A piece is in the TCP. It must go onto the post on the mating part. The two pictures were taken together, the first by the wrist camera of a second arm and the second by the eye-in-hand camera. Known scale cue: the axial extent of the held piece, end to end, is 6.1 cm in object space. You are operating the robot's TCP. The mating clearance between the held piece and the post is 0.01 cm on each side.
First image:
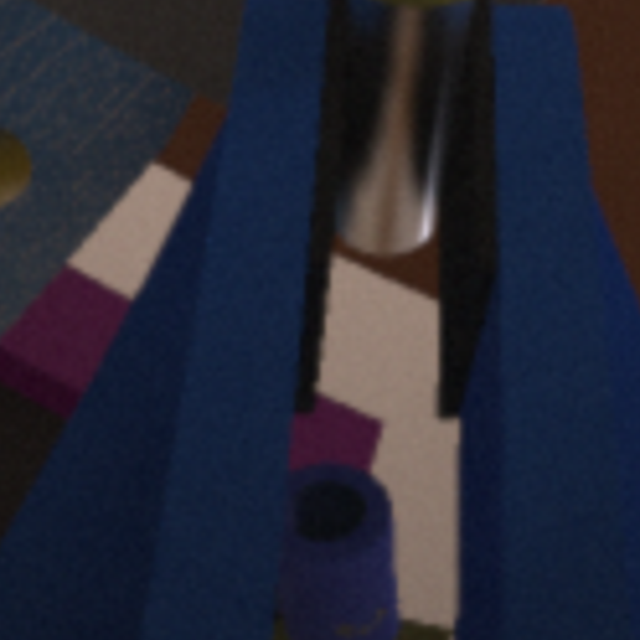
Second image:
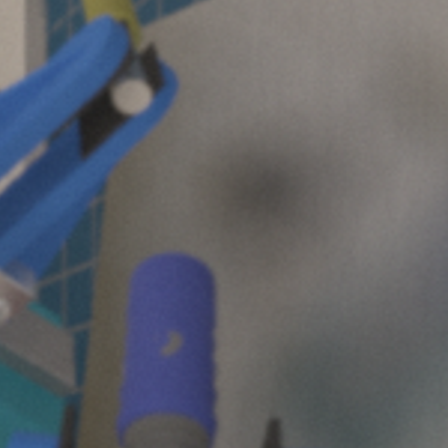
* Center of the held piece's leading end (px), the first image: [326, 510]
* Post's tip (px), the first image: [384, 212]
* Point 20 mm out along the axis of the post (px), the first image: [368, 331]
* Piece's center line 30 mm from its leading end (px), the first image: [343, 625]
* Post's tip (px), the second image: [132, 97]
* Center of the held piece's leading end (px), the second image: [173, 284]
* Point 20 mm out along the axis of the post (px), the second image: [145, 144]
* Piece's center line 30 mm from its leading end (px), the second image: [166, 435]
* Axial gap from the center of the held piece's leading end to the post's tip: 5.76 cm
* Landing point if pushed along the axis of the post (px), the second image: [128, 111]
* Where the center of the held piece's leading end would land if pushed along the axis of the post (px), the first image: [357, 244]
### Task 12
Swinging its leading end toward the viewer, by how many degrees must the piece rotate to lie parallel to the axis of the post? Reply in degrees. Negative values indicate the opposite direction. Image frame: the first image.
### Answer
8
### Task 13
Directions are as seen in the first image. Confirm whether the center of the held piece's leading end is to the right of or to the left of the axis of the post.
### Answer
Left
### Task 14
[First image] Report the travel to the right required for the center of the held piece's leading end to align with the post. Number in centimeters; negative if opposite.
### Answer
0.16
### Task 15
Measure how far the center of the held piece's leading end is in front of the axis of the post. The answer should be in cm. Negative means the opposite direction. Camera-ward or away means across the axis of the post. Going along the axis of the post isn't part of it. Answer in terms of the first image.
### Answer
0.30
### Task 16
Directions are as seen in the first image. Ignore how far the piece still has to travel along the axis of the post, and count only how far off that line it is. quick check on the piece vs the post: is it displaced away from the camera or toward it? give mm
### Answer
toward the camera, 3.0 mm
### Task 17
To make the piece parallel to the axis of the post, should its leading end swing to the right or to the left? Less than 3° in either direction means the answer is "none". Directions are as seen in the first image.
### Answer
Right
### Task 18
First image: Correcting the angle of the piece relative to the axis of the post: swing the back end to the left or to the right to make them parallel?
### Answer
Left
